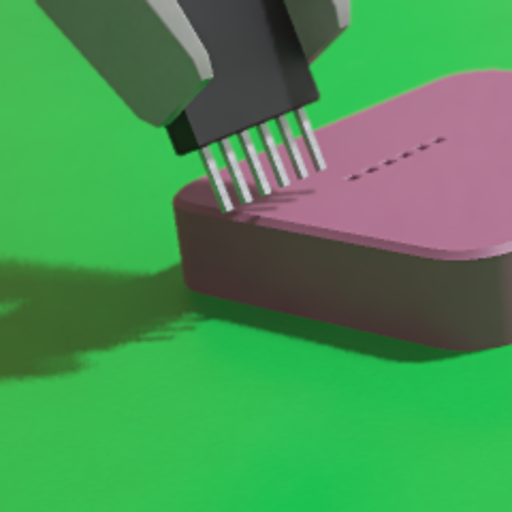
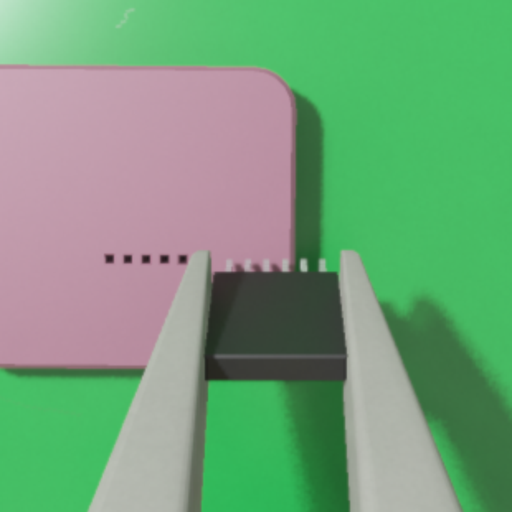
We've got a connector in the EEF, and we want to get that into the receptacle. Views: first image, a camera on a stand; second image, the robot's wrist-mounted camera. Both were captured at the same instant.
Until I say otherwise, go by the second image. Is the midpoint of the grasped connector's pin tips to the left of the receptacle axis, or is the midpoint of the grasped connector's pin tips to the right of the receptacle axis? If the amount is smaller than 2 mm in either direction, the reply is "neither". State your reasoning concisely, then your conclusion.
Tip at (275, 262), receptacle at (155, 259)
Gap along the axis ≈ 1.9 mm
Pushed straight in, it lands at (275, 260)
Its miss has a component of 120.3 px right
Scale that way ≈ 7.2 px/mm
Offset = 120.3 / 7.2 = 16.7 mm
Final answer: right
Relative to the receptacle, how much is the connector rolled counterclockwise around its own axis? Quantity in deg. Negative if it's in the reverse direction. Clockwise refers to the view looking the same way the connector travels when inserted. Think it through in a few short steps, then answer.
Across its tip, its midline runs from (226, 262) to (324, 262)
Matched to the receptacle, that would run from (226, 261) to (324, 262)
So it's rolled about 1° counterclockwise
Final answer: 1
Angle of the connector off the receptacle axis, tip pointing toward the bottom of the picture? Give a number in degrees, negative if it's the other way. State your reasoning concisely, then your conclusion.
Tip at (275, 262)
20 mm back along its center line: (275, 334)
If it were straight, that would be at (275, 277)
The difference has a component of 59.0 px toward the bottom of the picture
At about 8.26 px/mm, that's 59.0 / 8.26 = 7.1 mm
Its back end leans asin(7.1 / 20) = 21° that way, so its tip points toward the top of the picture
Final answer: -21
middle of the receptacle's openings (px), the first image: (396, 158)
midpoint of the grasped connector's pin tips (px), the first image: (275, 190)
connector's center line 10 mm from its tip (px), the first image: (235, 88)
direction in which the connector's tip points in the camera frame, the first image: [0.37, 0.91, 0.17]
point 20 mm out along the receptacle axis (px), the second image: (136, 273)
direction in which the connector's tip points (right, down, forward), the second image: [0.00, -0.47, 0.88]
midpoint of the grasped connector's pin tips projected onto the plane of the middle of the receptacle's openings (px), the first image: (278, 210)
